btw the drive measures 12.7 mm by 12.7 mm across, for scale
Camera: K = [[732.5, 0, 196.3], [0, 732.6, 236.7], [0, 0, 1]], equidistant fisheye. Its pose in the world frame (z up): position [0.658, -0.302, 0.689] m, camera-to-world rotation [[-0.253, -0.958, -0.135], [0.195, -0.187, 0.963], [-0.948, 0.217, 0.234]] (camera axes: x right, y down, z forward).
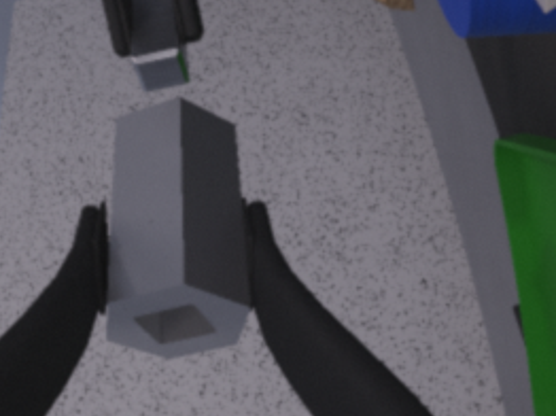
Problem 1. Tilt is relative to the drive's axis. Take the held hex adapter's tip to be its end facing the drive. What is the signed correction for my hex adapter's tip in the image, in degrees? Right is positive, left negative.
-2°
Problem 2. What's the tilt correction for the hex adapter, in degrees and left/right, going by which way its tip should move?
2° left
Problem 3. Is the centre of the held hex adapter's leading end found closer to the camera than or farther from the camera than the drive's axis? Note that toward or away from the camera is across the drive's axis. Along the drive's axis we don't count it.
farther
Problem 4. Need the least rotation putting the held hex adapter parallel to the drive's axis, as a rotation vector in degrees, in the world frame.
[1, -2, -1]
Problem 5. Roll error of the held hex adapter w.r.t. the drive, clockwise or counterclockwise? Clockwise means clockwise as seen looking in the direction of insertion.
counterclockwise
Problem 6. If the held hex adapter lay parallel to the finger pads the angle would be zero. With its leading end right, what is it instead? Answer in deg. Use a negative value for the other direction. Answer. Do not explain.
0
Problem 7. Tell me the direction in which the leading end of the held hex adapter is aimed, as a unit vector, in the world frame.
[0.72, 0.70, -0.02]
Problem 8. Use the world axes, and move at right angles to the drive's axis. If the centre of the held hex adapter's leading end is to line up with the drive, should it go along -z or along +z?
+z
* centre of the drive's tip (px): (161, 74)
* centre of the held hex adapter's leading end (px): (172, 143)
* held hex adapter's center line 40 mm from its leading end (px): (175, 288)
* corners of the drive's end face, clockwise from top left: (135, 63), (177, 54), (186, 84), (146, 92)
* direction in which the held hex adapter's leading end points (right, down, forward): [-0.03, -0.82, 0.57]
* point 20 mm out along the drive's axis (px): (164, 131)
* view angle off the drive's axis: 43°
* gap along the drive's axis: 21.6 mm
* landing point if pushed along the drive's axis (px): (168, 80)
